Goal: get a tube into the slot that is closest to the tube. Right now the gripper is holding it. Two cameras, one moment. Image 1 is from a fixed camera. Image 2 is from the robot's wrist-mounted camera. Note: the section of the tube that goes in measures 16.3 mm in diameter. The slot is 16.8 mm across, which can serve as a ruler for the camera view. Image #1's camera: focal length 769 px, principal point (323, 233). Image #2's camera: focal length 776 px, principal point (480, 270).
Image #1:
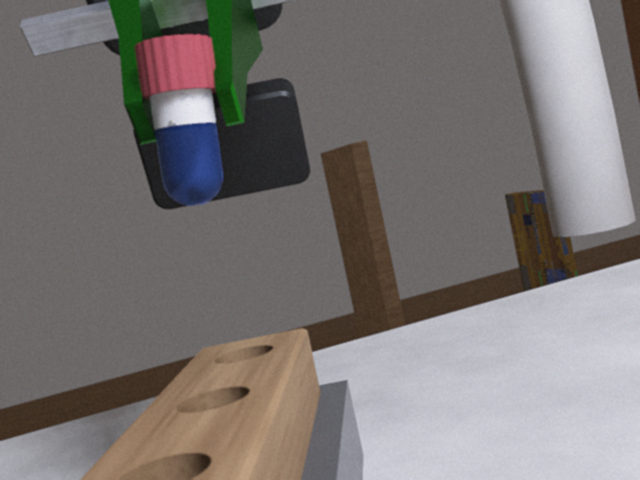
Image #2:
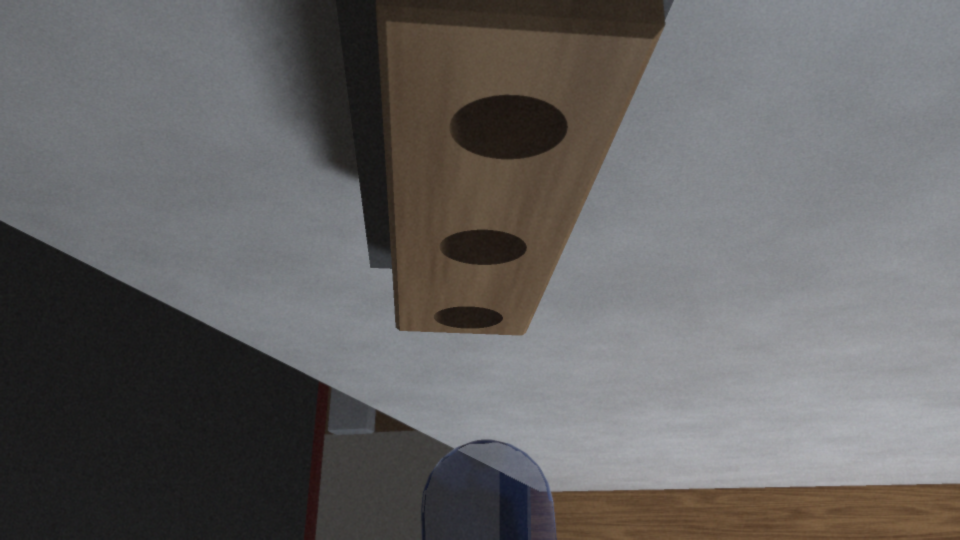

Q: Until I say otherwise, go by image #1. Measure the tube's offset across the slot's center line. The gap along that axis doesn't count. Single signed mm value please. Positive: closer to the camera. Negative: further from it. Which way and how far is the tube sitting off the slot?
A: 4.2

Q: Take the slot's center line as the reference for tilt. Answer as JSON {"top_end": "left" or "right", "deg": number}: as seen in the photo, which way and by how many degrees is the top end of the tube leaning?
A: {"top_end": "right", "deg": 4}

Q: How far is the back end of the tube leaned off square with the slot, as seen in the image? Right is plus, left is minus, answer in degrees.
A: 4°

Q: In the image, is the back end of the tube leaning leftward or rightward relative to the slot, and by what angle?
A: Rightward, 4°

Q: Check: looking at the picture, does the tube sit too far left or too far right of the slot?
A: Too far left
